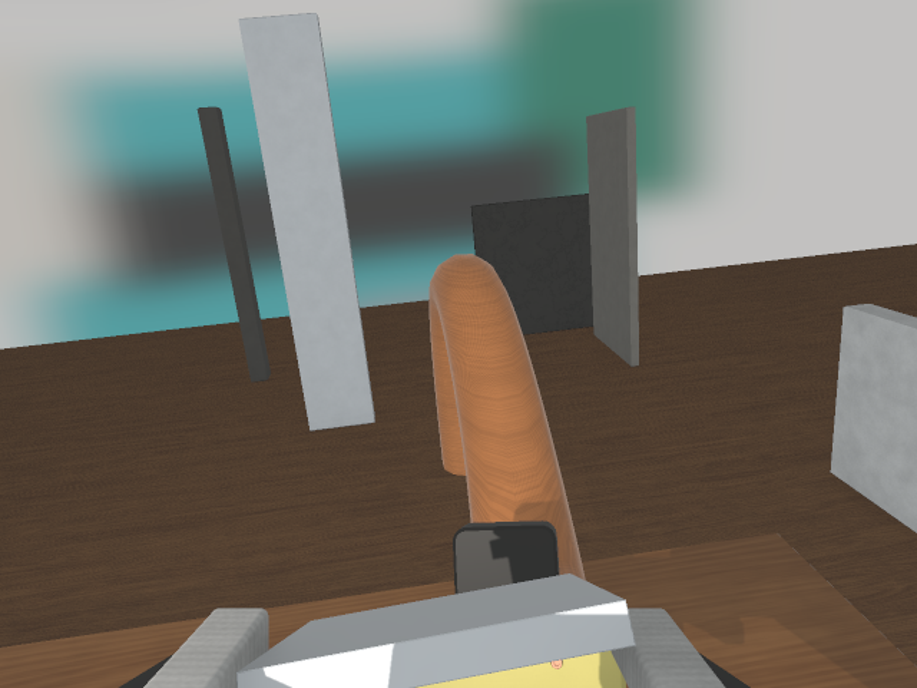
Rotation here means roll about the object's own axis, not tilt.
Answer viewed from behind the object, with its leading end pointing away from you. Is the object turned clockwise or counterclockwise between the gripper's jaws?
counterclockwise
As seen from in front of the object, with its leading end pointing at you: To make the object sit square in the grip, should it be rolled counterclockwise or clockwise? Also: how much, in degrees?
9.7° counterclockwise
